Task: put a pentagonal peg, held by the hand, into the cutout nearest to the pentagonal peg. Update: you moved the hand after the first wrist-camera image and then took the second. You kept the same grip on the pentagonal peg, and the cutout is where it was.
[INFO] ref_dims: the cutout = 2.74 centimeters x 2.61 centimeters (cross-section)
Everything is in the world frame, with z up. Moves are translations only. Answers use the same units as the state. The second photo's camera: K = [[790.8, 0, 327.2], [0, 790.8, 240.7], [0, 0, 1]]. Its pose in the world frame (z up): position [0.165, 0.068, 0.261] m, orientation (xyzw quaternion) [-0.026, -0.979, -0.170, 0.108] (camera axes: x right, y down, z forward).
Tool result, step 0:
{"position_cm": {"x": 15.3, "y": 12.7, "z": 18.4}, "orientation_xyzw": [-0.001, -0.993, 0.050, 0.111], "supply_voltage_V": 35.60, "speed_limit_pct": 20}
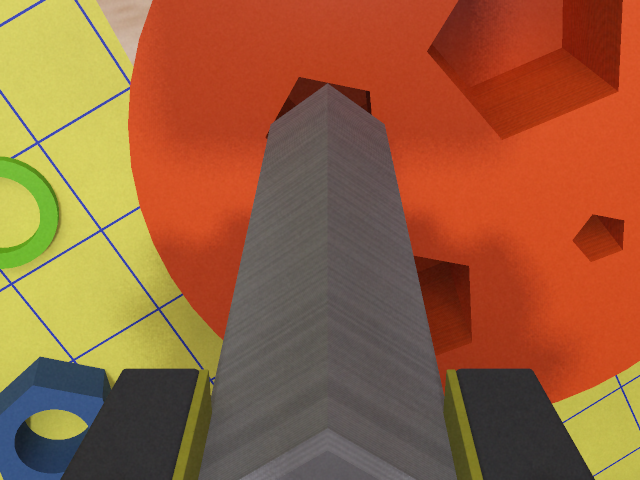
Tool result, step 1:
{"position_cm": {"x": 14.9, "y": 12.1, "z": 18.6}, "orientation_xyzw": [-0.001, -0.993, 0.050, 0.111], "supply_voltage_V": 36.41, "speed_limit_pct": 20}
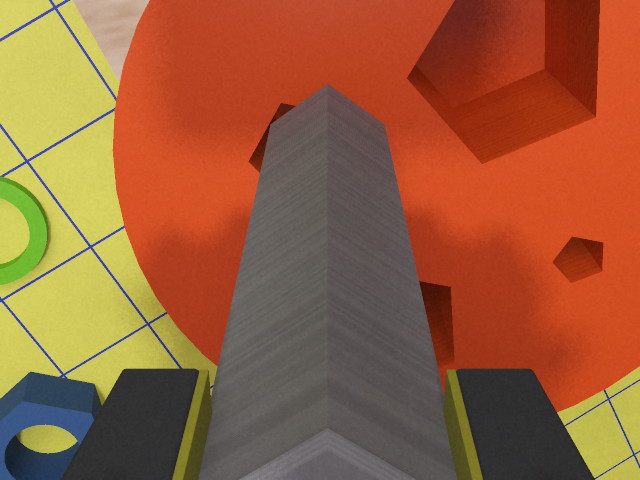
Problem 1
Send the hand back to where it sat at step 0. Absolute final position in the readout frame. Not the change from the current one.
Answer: {"x": 15.3, "y": 12.7, "z": 18.4}
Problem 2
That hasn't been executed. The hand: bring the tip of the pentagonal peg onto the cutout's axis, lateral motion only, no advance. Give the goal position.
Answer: {"x": 15.4, "y": 12.5, "z": 18.4}
